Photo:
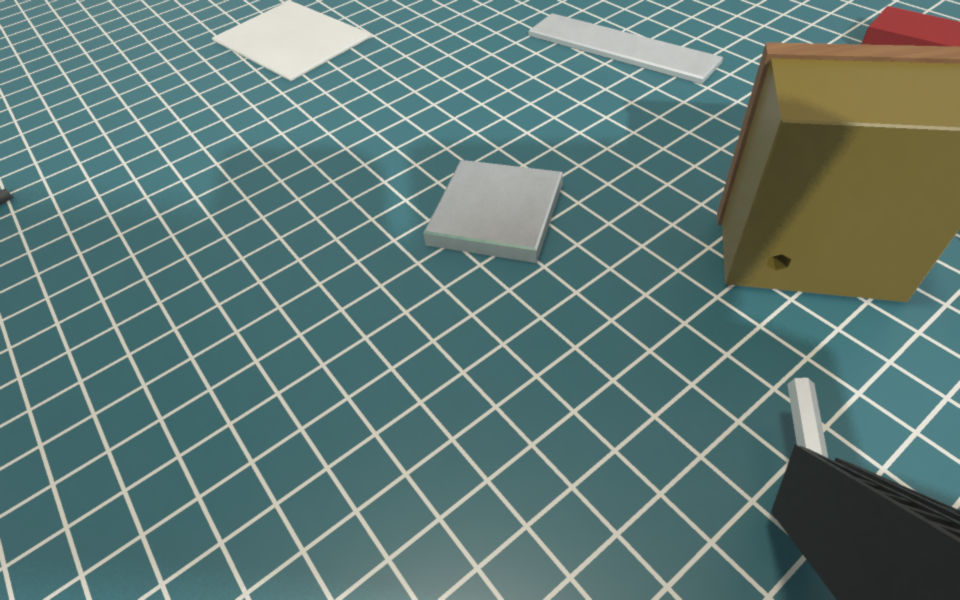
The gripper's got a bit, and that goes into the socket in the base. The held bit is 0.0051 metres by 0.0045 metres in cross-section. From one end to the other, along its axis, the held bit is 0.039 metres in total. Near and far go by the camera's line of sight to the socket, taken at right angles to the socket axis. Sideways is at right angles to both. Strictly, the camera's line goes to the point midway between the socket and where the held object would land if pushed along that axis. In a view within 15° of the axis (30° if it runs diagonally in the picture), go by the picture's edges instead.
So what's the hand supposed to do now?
Twist the bit 16° anticlockwise, as seen from its back end. Shift the bit 1.3 mm to the left and 0.9 mm further from the camera. Then slide it straight in.
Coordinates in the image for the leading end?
(800, 382)
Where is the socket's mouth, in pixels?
(778, 262)
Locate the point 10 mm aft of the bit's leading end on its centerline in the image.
(807, 424)
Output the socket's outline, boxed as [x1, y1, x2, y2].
[766, 254, 791, 270]
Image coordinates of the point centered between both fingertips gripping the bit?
(810, 487)
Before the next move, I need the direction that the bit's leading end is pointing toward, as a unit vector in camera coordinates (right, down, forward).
[0.17, -0.78, 0.61]
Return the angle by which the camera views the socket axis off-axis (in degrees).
47°
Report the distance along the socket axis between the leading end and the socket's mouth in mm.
36.9 mm
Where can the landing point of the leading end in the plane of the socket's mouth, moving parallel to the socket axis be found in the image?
(783, 259)
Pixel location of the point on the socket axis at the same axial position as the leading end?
(794, 385)
